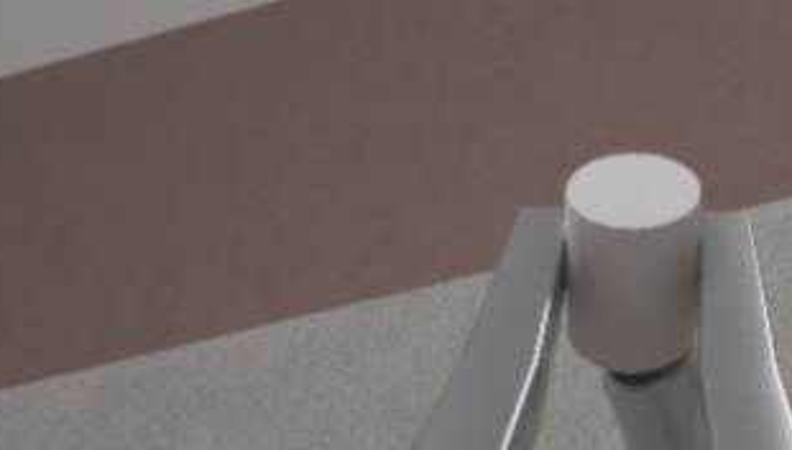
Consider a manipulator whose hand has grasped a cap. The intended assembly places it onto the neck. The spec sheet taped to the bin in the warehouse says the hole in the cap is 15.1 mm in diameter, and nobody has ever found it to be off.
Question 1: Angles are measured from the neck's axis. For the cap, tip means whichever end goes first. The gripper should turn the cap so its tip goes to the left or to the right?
So the tip goes to the right.
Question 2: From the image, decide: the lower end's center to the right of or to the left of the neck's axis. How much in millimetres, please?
left, 0.6 mm
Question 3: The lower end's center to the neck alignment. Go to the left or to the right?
right
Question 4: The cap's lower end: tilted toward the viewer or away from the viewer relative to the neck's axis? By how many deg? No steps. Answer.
away, 7 degrees
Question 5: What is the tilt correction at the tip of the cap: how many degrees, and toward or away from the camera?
7° toward the camera
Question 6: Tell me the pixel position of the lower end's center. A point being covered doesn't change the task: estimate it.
(632, 328)
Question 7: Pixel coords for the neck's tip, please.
(646, 355)
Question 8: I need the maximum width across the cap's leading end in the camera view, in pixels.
129 px
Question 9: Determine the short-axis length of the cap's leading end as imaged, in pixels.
87 px
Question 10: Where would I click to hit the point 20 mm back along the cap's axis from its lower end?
(633, 196)
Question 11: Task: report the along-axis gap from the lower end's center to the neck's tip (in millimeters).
5.2 mm
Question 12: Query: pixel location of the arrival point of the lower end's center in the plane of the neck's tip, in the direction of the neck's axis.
(643, 360)
